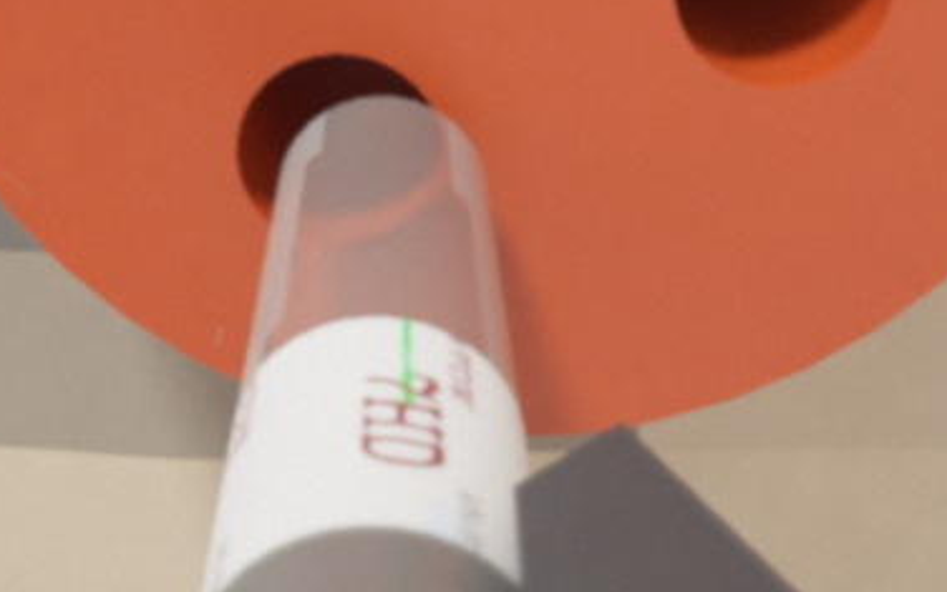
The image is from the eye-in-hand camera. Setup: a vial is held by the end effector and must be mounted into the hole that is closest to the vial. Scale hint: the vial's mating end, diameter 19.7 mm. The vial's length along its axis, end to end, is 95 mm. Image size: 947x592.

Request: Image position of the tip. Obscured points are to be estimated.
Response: [382, 191]
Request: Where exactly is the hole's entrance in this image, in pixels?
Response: [339, 153]
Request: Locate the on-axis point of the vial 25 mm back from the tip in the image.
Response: [380, 307]
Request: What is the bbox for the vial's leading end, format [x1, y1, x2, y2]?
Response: [290, 103, 475, 275]
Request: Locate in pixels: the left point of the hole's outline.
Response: [236, 141]
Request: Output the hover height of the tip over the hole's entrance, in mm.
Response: 4.9 mm
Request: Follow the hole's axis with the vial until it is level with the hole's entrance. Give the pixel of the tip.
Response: [384, 173]
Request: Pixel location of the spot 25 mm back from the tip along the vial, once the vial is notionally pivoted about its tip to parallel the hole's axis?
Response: [374, 299]
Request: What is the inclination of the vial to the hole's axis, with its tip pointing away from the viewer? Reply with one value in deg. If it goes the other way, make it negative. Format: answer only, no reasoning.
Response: -1
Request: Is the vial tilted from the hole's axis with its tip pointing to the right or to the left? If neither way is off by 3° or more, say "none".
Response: none
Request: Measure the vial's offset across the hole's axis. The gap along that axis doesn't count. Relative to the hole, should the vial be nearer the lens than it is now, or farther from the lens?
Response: Nearer
